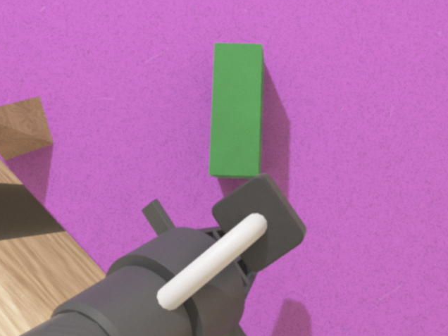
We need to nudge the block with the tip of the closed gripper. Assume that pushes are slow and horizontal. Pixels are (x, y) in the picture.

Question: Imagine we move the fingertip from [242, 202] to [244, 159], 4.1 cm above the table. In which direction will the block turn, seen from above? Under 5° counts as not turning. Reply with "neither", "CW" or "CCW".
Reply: neither
